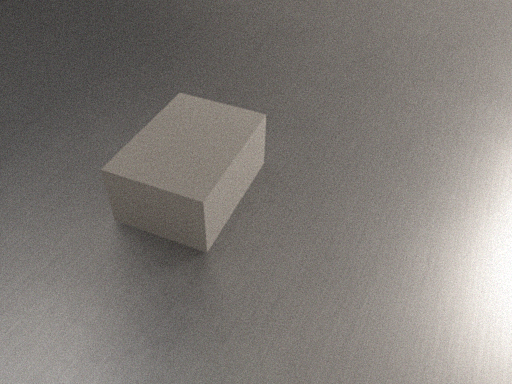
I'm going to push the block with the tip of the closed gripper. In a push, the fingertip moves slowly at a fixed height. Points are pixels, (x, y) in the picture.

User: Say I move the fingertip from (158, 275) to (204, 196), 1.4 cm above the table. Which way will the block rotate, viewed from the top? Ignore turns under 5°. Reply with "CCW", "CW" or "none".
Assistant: CCW
